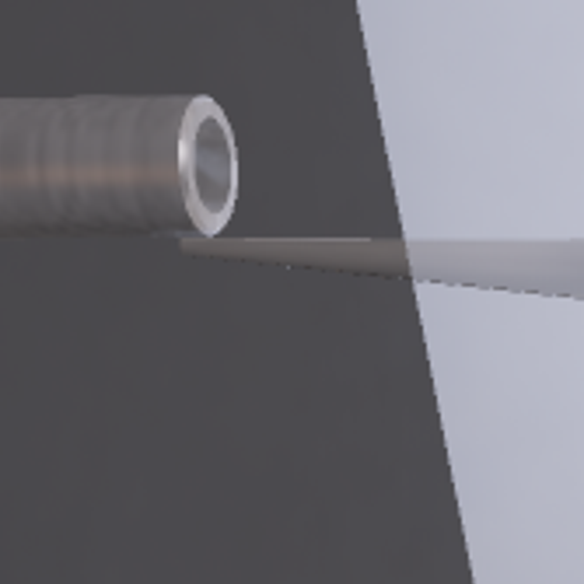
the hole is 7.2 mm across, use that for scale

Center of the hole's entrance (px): [212, 165]
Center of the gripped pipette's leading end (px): [182, 246]
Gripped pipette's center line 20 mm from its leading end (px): [483, 263]
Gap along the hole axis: 1.9 mm

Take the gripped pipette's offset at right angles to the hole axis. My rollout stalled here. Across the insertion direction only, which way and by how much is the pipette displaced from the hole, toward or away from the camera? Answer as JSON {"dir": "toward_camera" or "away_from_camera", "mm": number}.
{"dir": "toward_camera", "mm": 10.9}

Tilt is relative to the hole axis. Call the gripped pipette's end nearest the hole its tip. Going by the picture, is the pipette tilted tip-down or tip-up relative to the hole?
tip-up

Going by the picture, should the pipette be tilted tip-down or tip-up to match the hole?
tip-down

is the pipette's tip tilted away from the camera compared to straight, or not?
no

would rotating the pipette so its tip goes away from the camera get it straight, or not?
yes
